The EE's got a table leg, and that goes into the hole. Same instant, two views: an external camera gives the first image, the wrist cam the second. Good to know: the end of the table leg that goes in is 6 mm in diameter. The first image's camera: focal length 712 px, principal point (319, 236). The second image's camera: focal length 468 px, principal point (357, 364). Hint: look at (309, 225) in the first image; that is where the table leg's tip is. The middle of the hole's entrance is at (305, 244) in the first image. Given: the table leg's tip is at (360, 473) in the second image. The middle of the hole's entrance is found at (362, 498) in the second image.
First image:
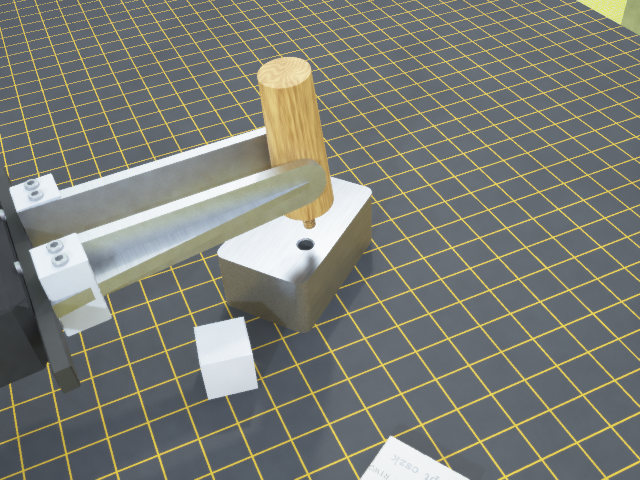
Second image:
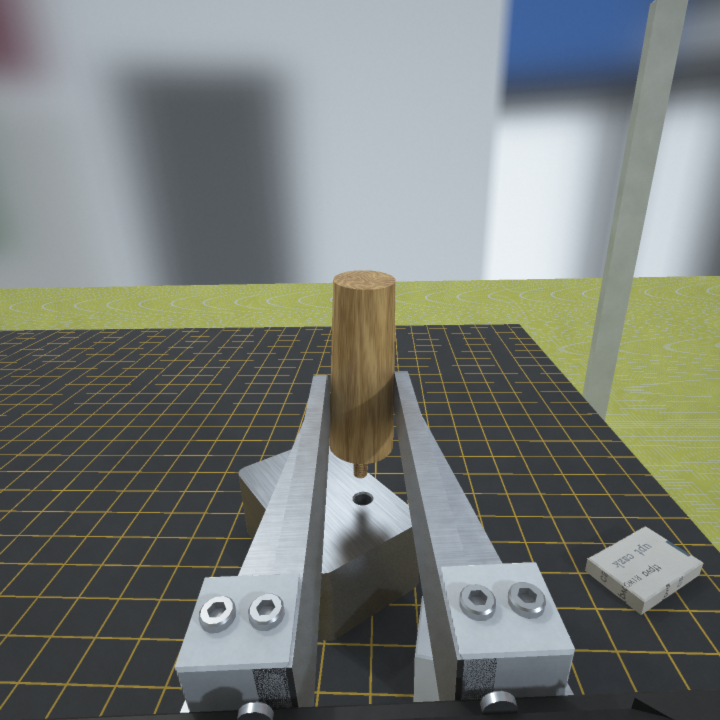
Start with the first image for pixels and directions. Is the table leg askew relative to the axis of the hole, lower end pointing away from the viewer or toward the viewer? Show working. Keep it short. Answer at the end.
If it were straight, the table leg would be seen about 49° from end-on
It's seen about 45° from end-on
Its top leans 49 - 45 = 4° toward the viewer, so its lower end points away from the viewer
Final answer: Away
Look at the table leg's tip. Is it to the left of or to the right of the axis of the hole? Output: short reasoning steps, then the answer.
Lower end at (309, 225), hole at (305, 244)
Gap along the axis ≈ 10.1 mm
Pushed straight in, it lands at (310, 241)
Its miss has a component of 5.5 px to the right
Scale that way ≈ 2.1 px/mm
Offset = 5.5 / 2.1 = 2.6 mm
Final answer: Right
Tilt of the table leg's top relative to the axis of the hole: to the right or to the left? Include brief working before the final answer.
Lower end at (309, 225)
50 mm back along its center line: (295, 141)
If it were straight, that would be at (303, 135)
The difference has a component of 8.3 px to the left
At about 2.39 px/mm, that's 8.3 / 2.39 = 3.5 mm
Its top leans asin(3.5 / 50) = 4° that way, so its lower end points to the right
Final answer: Left
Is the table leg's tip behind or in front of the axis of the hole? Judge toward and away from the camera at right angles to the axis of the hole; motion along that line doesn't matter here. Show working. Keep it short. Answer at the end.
The first image: lower end at (309, 225), hole at (305, 244)
The second image: lower end at (360, 473), hole at (362, 498)
Let g be the gap along the axis, d the offset away from the first image's camera, and s the offset to the right in the first image
s ≈ 2.6 mm
In the first image it looks 8.8 mm out along the axis: 0.74 g + 0.68 d = 8.8
In the second image it looks -0.7 mm across the axis (right is positive): -0.91 d + 0.41 s = -0.7
Solving: g = 10.1 mm, d = 1.9 mm
Final answer: Behind
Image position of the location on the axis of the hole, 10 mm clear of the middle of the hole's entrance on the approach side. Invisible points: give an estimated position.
(304, 228)
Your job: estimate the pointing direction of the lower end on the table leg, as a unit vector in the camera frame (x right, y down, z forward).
[0.11, 0.68, 0.72]
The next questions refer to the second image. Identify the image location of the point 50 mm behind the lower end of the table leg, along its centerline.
(362, 369)
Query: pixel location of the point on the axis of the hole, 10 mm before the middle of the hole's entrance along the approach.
(362, 478)
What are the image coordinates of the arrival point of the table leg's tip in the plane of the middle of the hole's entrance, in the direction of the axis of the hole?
(361, 493)
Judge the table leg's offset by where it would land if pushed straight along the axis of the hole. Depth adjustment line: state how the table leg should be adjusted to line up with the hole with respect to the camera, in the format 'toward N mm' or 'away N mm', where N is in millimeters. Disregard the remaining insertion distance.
toward 3.2 mm
